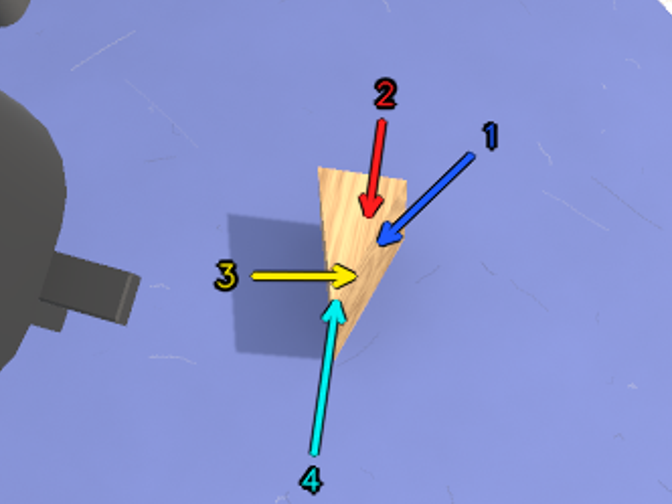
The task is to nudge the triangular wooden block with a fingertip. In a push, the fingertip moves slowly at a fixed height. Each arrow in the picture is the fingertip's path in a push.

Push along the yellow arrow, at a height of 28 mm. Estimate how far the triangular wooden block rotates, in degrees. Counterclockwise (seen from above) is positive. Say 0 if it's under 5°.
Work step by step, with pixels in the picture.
The push goes from (254, 275) to (352, 276).
In the picture, it goes mostly right.
The center of mass is at (353, 245). Projected to the push's height, it's at (352, 234).
The push's line passes below the center of mass.
Pushing right, below the center of mass, turns it counterclockwise.
Answer: 32
